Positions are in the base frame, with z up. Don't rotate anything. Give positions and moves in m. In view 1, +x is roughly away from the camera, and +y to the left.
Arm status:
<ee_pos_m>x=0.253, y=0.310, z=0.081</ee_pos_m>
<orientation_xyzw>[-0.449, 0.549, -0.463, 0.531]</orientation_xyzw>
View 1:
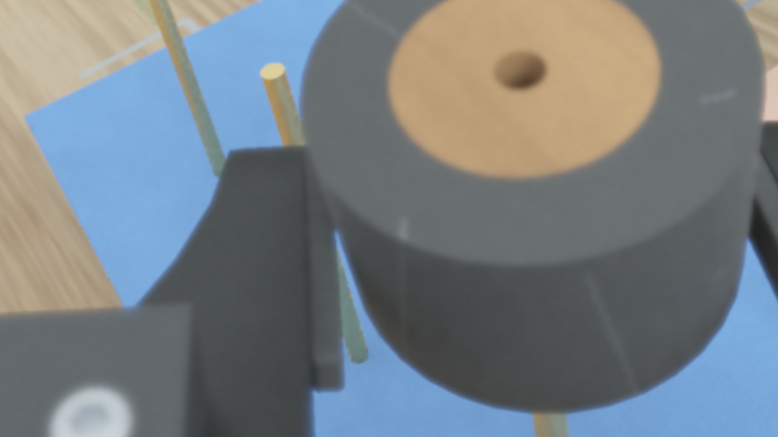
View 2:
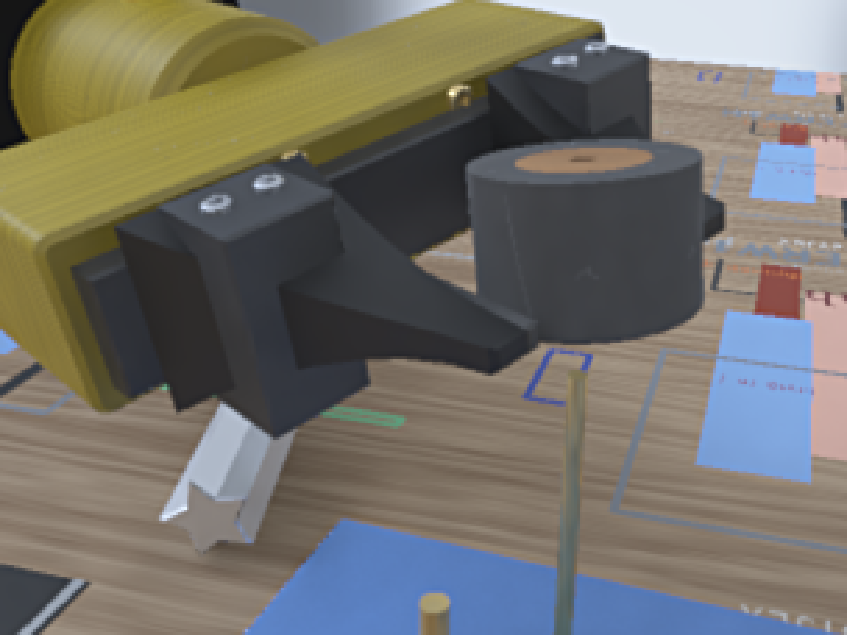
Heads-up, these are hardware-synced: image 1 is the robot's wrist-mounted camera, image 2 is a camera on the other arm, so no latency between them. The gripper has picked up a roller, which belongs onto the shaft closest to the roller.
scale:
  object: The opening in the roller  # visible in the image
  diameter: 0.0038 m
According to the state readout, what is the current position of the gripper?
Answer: x=0.253, y=0.310, z=0.081
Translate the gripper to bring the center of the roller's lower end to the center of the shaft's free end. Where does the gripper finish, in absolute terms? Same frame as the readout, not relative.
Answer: x=0.250, y=0.312, z=0.068
